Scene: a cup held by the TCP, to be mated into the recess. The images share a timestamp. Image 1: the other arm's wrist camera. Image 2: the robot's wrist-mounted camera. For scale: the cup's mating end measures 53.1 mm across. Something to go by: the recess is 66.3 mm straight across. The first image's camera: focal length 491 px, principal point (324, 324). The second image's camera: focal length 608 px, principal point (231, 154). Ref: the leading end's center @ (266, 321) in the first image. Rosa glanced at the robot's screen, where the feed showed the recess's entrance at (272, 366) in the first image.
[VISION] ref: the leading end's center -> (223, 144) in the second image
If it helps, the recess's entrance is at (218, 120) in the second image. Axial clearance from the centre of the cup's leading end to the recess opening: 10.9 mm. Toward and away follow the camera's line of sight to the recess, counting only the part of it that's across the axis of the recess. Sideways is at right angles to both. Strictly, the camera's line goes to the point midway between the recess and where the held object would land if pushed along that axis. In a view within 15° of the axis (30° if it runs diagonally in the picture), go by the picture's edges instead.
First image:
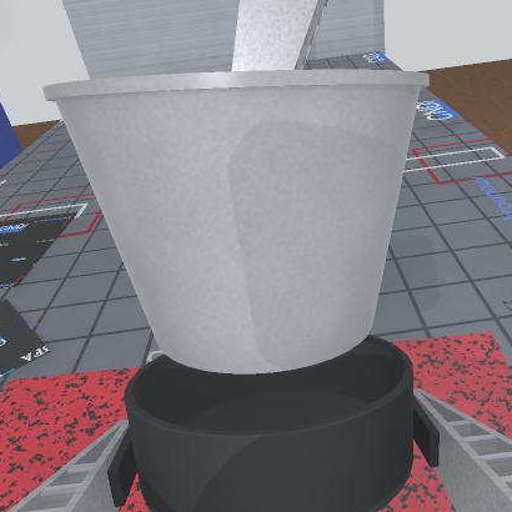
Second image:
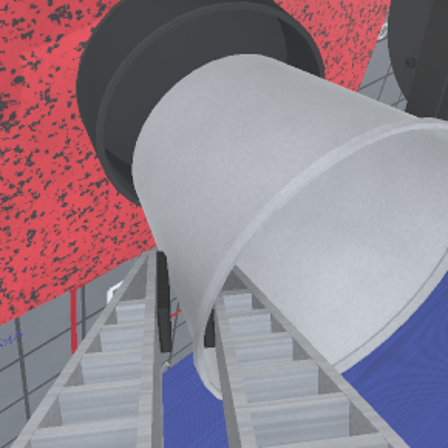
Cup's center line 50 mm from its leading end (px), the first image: (246, 103)
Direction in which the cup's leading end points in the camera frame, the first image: [0.04, 0.91, 0.40]
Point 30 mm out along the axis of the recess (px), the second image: (265, 183)
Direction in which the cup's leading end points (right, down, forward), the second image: [-0.52, -0.53, 0.67]
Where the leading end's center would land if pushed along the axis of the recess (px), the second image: (208, 123)
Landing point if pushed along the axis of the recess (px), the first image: (270, 362)

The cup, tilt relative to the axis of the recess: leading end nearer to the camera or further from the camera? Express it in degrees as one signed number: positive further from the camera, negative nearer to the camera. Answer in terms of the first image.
7

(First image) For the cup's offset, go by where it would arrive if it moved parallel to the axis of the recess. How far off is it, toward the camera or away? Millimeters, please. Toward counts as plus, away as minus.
-3 mm

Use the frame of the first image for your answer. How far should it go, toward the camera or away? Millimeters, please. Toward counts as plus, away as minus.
+3 mm
